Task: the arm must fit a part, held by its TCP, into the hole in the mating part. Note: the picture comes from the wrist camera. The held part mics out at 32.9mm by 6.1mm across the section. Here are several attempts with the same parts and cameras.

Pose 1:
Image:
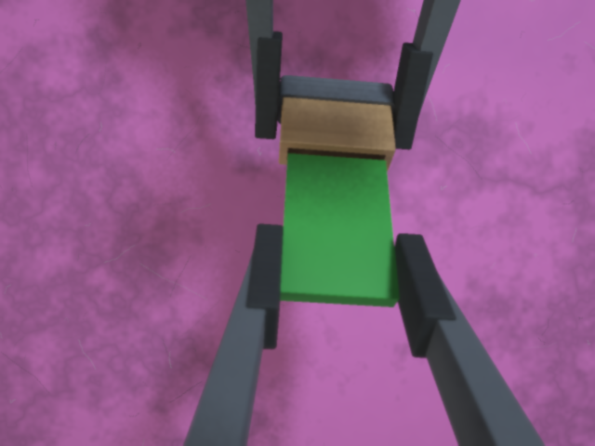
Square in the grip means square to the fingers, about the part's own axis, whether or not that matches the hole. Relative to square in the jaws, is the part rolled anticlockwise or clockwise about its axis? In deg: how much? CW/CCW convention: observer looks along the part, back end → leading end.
0°

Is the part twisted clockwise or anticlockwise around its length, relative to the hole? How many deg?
0°

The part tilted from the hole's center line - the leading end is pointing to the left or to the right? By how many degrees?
0°

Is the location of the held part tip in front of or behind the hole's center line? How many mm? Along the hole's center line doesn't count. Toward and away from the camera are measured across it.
0.0 mm
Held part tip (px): (335, 162)
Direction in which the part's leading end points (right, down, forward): [0.03, -0.84, 0.55]

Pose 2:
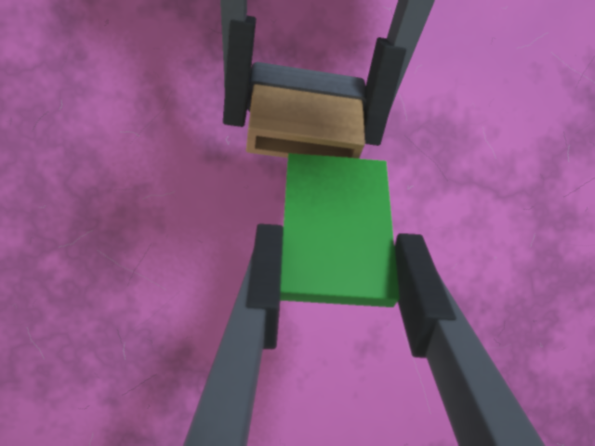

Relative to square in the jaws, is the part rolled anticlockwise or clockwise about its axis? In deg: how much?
0°

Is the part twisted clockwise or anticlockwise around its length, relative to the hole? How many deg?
5° anticlockwise

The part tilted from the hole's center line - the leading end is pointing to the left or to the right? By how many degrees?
0°

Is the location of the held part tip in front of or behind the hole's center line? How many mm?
3.8 mm behind
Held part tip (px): (336, 162)
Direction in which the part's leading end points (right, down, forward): [0.03, -0.84, 0.55]

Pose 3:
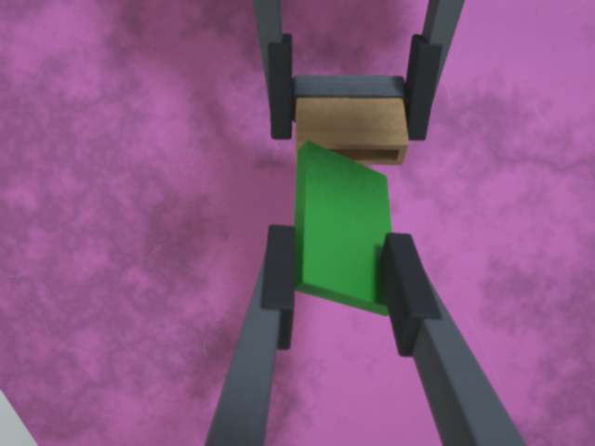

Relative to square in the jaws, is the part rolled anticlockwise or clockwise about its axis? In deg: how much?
27° clockwise

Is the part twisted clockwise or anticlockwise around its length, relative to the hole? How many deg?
31° clockwise

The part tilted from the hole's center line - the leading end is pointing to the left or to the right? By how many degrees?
1° right

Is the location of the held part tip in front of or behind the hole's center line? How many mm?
3.0 mm in front
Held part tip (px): (343, 163)
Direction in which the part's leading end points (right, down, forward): [0.03, -0.84, 0.55]

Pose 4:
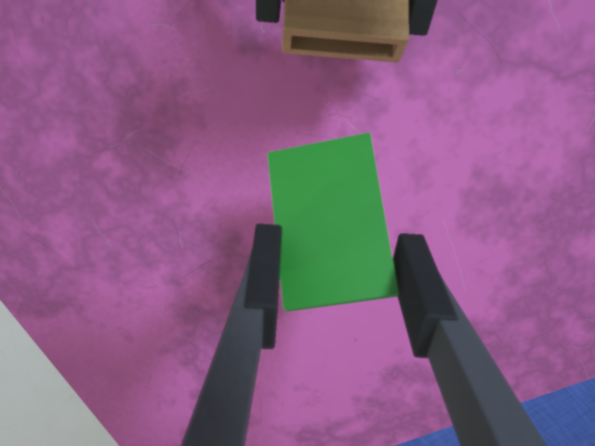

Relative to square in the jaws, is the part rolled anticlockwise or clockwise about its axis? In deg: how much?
15° anticlockwise

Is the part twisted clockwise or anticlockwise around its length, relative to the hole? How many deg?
15° anticlockwise

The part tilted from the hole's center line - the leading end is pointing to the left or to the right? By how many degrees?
10° left

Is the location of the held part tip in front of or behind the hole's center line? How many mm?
9.9 mm behind
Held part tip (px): (319, 146)
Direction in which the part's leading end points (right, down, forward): [-0.11, -0.95, 0.29]

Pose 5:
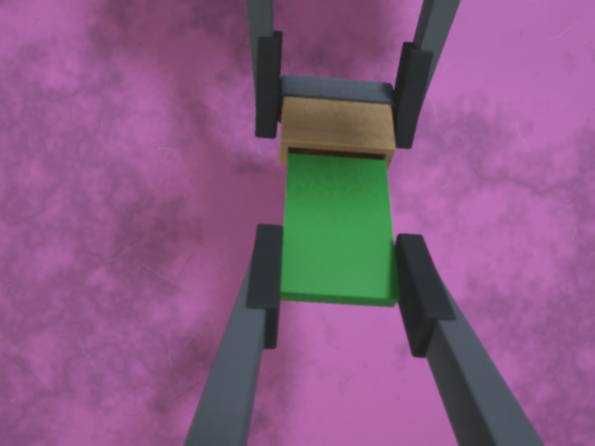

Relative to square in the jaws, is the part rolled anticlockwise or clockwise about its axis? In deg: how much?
0°

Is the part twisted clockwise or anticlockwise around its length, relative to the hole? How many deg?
0°

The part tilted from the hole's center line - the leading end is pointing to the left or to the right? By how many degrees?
0°

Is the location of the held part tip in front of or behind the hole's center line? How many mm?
0.0 mm
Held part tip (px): (336, 162)
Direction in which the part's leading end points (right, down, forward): [0.03, -0.84, 0.55]

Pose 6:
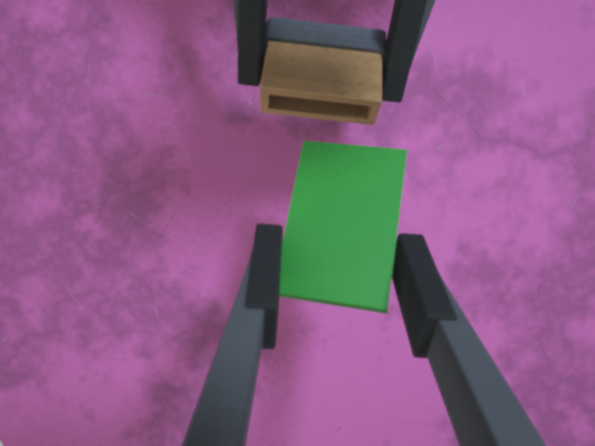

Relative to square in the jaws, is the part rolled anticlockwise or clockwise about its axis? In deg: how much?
13° anticlockwise

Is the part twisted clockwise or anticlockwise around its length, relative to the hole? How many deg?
12° anticlockwise

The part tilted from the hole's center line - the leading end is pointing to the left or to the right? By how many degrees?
6° right

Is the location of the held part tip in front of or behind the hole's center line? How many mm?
5.5 mm behind
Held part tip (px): (354, 149)
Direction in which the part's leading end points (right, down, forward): [0.18, -0.93, 0.32]

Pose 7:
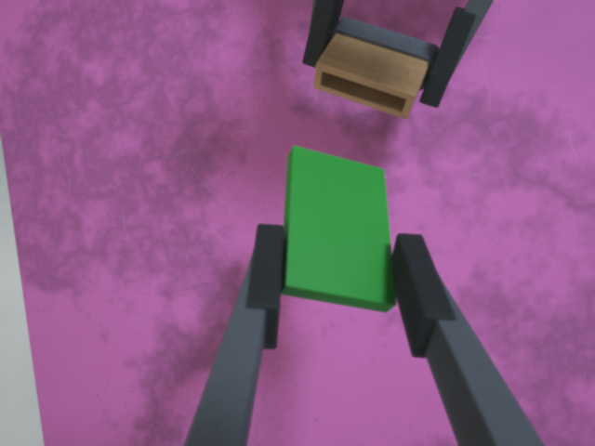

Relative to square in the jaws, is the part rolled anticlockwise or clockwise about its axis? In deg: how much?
15° clockwise

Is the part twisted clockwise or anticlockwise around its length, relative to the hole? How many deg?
15° clockwise

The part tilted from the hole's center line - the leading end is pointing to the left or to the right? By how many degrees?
21° left

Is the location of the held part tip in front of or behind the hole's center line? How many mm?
2.0 mm behind
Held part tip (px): (336, 162)
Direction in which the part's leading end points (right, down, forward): [0.03, -0.84, 0.55]

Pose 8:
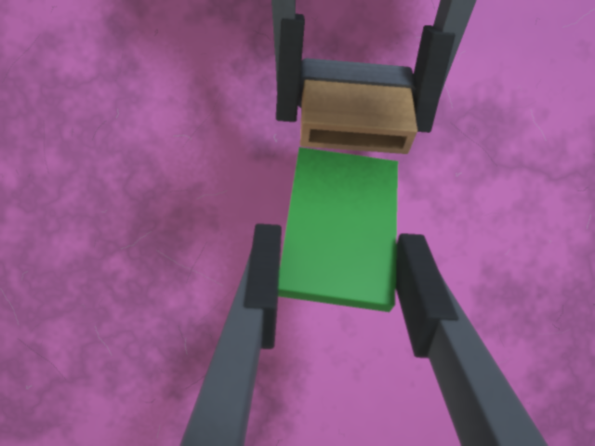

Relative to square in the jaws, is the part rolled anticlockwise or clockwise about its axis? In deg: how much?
0°

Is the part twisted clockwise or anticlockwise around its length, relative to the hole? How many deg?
0°

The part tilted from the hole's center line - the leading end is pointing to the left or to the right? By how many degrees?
6° right

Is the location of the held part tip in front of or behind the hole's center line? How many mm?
0.2 mm behind
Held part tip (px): (347, 159)
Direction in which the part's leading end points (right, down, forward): [0.12, -0.86, 0.49]
